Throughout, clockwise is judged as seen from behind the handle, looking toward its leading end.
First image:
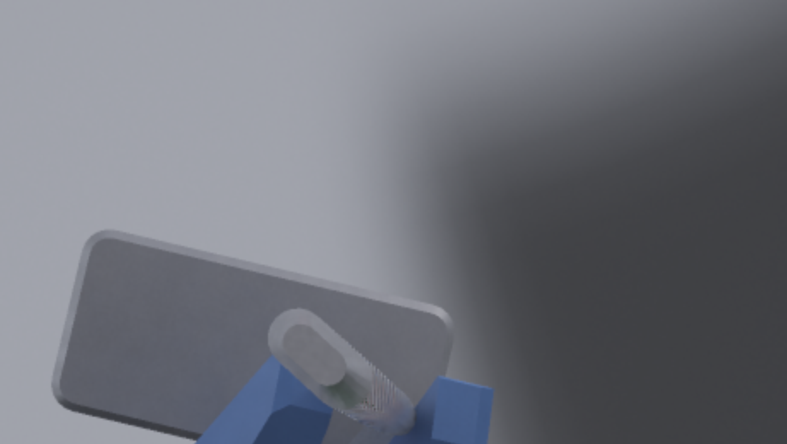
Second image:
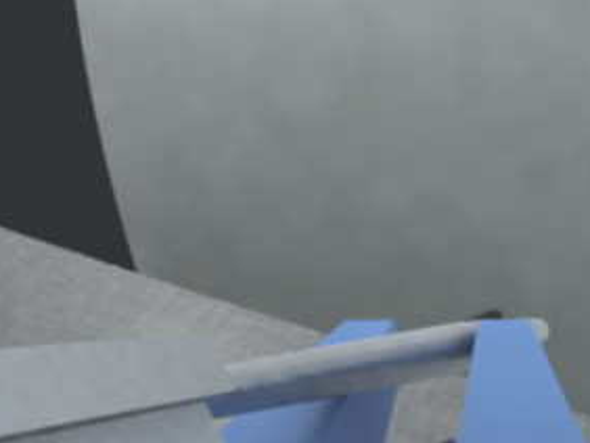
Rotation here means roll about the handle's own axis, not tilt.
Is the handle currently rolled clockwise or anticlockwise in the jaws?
anticlockwise
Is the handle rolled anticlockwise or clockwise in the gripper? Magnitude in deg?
30 degrees anticlockwise
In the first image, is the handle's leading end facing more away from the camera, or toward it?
toward
